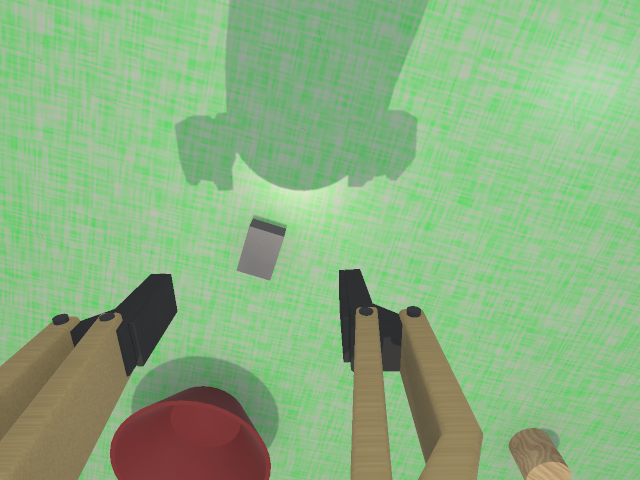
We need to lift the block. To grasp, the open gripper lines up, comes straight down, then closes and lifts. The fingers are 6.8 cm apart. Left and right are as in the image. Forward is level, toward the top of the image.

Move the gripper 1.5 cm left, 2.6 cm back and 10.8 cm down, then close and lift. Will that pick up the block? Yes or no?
Yes
